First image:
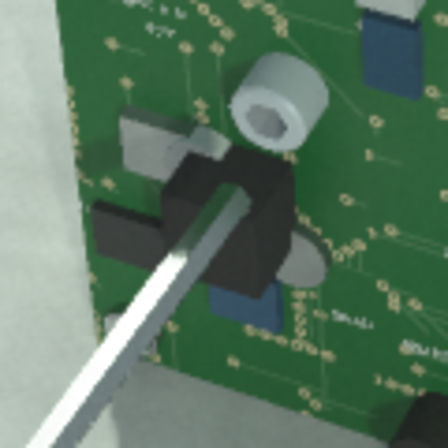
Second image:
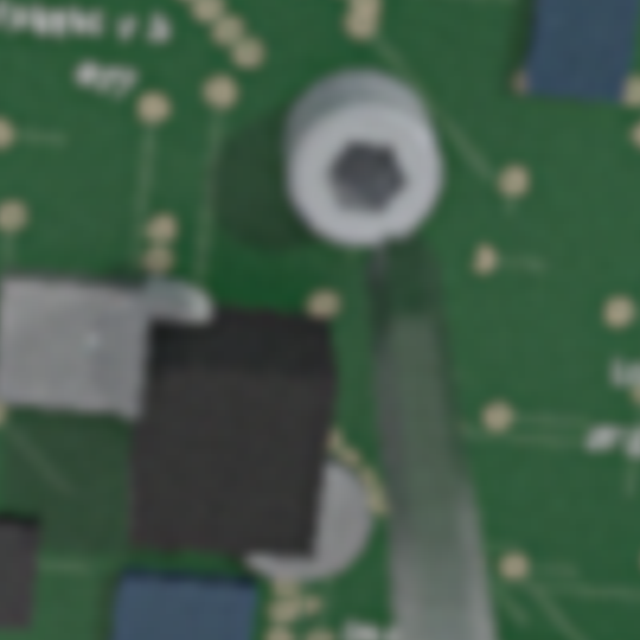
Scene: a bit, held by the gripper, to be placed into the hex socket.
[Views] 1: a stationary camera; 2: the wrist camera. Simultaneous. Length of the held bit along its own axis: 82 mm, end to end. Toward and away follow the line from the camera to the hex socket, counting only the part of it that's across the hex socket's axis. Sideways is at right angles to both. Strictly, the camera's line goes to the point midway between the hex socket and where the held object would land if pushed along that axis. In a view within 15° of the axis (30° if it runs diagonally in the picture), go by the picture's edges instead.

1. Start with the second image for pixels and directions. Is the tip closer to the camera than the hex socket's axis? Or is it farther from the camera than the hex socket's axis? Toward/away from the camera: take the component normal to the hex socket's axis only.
farther
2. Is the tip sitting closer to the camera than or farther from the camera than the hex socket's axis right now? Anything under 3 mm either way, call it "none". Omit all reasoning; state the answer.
none
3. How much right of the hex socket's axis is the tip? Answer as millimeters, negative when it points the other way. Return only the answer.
+1.0
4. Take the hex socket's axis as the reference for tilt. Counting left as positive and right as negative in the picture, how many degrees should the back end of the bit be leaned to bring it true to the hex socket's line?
-2°
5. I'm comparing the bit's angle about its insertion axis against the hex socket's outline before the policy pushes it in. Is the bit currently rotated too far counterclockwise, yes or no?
Yes.
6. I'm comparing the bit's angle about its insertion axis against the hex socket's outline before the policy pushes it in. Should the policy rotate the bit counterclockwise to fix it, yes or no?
No.
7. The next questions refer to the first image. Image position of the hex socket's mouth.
(266, 122)
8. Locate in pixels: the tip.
(235, 195)
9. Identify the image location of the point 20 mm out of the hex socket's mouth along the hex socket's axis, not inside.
(170, 264)
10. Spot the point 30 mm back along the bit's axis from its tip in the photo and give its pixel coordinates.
(71, 420)
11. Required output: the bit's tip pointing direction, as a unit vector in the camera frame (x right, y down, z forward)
[0.50, -0.56, 0.65]
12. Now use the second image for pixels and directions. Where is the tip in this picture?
(401, 261)
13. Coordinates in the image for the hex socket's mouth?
(365, 177)
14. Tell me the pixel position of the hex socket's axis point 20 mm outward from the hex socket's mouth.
(396, 332)
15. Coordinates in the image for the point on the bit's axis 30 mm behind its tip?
(433, 535)
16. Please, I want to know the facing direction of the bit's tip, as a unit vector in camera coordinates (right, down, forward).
[-0.02, -0.38, 0.92]
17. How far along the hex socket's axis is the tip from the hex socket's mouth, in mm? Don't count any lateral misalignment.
9.2 mm
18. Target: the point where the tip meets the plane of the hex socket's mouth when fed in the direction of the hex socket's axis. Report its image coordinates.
(387, 193)
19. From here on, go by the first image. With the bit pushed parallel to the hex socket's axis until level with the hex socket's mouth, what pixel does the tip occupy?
(278, 131)
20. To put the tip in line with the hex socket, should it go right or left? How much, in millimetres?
left, 1.5 mm
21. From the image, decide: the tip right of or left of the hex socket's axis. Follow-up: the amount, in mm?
right, 1.5 mm
